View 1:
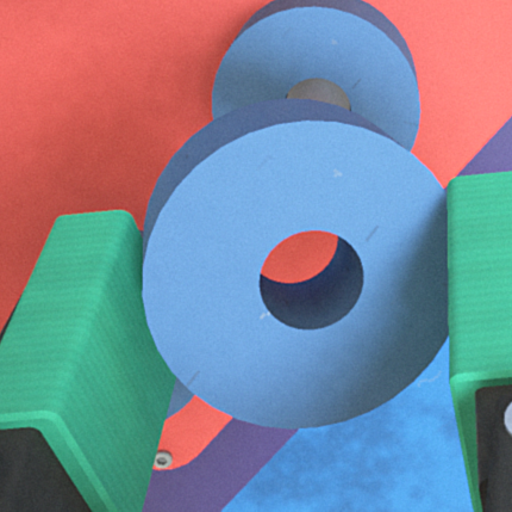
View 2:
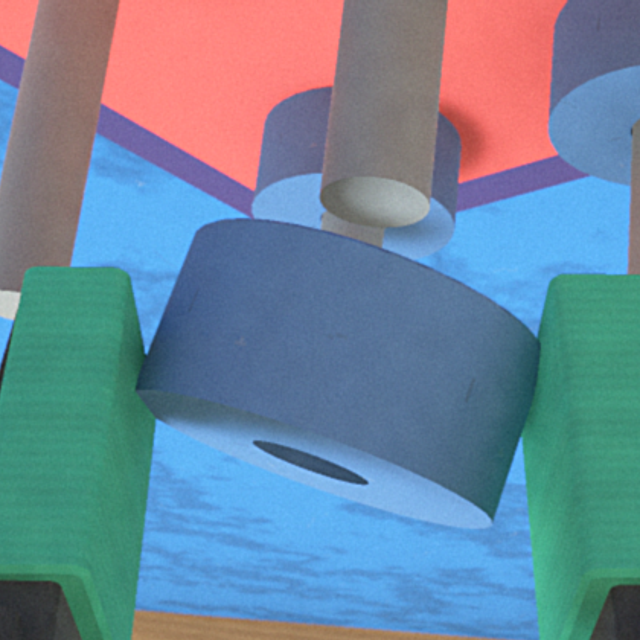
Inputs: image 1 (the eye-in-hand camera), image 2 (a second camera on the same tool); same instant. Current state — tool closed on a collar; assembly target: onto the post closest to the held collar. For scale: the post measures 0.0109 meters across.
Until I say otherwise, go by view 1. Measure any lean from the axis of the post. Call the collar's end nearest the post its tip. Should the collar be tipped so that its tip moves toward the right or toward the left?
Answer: Its tip should move toward the right.
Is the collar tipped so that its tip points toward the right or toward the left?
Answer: Its tip points toward the left.
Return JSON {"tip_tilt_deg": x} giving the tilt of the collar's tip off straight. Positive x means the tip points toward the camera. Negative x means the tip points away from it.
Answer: {"tip_tilt_deg": -10}
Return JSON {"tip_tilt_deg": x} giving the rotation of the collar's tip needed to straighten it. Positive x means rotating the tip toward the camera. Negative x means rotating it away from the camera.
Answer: {"tip_tilt_deg": 10}
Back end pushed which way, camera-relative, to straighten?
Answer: Away from the camera.
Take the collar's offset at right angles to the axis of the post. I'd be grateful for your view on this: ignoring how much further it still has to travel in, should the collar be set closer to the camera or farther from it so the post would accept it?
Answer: closer
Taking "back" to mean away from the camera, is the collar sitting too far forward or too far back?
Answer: too far back
